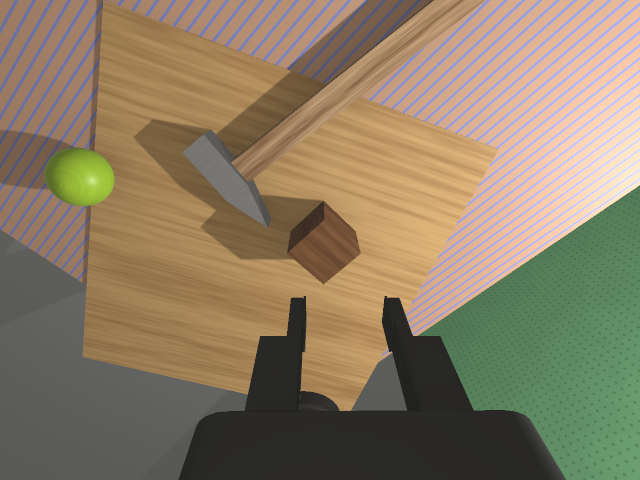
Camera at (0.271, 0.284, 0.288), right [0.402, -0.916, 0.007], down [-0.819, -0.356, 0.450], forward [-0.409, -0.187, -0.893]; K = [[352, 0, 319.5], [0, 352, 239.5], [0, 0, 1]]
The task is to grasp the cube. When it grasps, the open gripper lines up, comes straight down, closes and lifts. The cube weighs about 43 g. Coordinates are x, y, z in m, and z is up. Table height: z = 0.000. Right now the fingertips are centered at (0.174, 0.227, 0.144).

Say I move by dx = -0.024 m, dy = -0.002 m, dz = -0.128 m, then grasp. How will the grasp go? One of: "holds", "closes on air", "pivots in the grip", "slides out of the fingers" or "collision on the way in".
collision on the way in

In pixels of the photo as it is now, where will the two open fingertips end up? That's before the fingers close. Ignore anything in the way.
(301, 237) and (347, 237)

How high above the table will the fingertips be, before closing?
0.016 m

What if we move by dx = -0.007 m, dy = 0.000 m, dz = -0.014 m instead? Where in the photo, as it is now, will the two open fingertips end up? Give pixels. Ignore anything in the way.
(301, 302) and (372, 302)

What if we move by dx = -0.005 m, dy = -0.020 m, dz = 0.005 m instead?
(338, 334) and (414, 334)

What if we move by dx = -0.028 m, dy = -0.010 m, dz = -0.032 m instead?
(305, 315) and (368, 315)

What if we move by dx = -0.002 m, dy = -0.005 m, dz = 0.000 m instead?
(313, 315) and (389, 315)
